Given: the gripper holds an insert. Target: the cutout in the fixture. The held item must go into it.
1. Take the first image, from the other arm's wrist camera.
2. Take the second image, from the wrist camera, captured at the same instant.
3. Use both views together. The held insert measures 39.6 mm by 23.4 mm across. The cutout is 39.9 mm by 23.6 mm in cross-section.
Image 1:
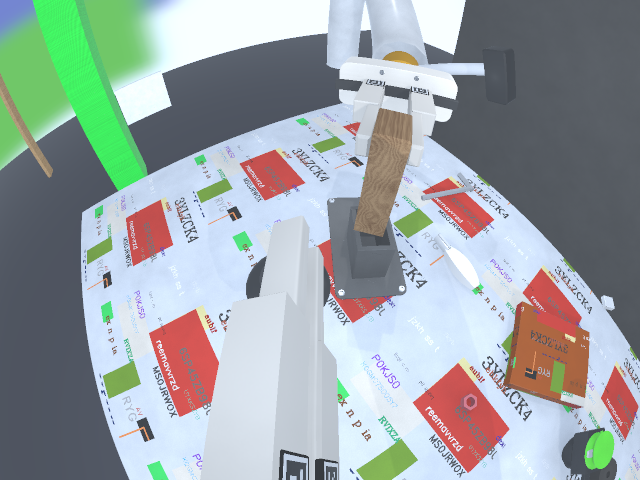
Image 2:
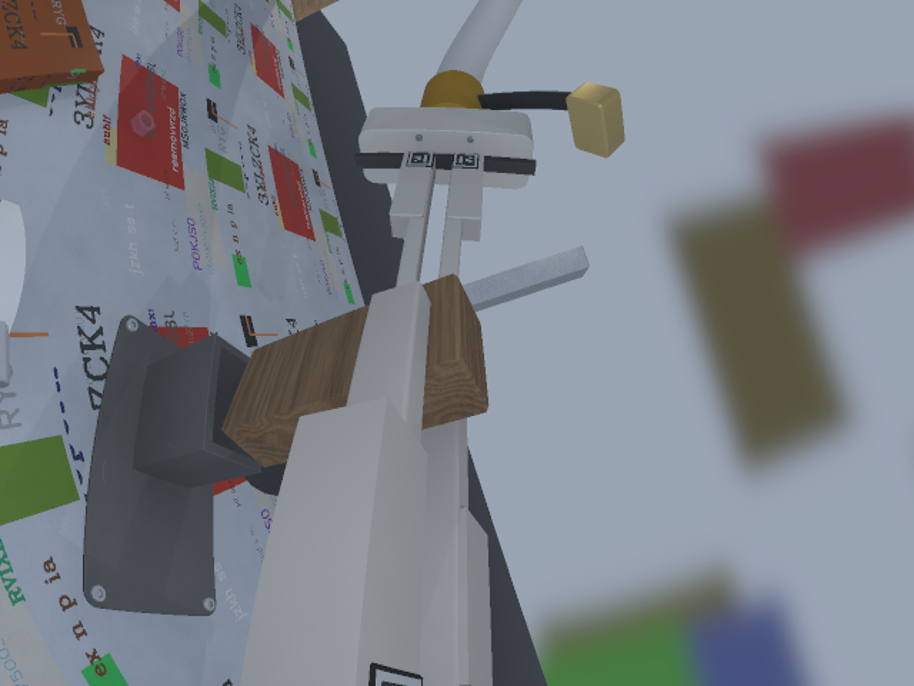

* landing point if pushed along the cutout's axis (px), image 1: (370, 223)

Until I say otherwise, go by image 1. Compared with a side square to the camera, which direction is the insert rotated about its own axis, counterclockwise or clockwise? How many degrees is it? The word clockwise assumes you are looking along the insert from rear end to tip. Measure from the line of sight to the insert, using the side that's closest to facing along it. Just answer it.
2° counterclockwise
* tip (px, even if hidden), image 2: (255, 407)

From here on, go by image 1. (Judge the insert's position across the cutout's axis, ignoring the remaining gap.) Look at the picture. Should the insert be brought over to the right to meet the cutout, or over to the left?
right

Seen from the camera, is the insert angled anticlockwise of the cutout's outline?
No
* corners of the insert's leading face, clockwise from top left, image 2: (252, 354), (283, 388), (260, 463), (222, 429)

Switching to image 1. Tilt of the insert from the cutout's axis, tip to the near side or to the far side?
near side

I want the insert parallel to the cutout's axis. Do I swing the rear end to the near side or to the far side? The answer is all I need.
near side
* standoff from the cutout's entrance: 0.009 m
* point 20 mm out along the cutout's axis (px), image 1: (376, 210)

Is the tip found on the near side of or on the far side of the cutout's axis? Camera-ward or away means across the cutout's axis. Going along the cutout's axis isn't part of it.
far side

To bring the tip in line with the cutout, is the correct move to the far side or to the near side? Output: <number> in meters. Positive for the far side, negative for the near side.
-0.003
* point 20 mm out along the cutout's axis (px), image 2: (275, 390)

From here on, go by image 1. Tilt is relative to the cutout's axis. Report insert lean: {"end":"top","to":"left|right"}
{"end":"top","to":"right"}

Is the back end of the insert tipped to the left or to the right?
right
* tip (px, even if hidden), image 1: (371, 216)
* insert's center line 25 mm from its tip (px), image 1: (377, 194)
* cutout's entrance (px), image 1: (372, 226)
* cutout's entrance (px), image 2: (237, 403)
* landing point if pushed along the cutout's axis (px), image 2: (239, 412)
